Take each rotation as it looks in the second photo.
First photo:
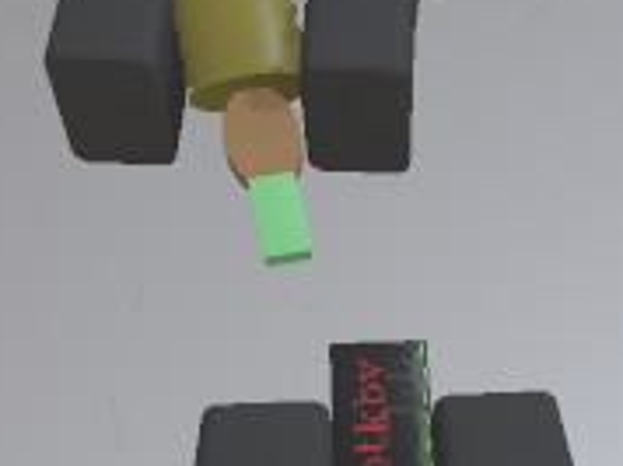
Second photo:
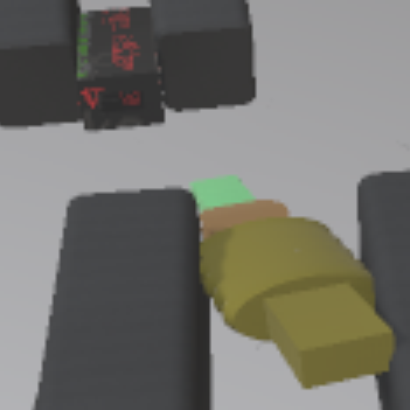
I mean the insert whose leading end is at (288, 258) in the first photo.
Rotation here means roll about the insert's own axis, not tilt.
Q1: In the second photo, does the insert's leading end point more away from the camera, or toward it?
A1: Away
